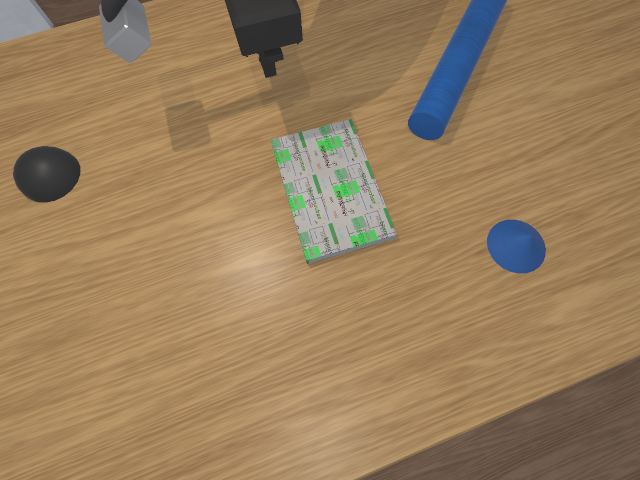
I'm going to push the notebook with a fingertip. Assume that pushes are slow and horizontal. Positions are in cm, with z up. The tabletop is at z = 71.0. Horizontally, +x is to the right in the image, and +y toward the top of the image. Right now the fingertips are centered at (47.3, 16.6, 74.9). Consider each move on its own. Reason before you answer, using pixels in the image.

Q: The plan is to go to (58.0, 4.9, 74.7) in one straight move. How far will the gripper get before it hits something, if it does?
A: Path of the gripper's tip: (268, 68) to (376, 164)
Height above the table: 3.9 cm to 3.7 cm
Nothing is in the way.
Answer: All the way

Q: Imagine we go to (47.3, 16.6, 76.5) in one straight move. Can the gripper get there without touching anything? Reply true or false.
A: Path of the gripper's tip: (268, 68) to (266, 55)
Height above the table: 3.9 cm to 5.5 cm
Nothing is in the way.
Answer: true

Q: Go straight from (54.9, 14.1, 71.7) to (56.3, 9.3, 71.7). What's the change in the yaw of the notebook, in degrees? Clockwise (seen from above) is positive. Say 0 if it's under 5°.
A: Center of mass: (330, 187)
Path: (340, 107) to (354, 144)
Looking along the push, its line passes 3.9 cm left of the center of mass.
Pushing on the left turns it clockwise.
Answer: 13
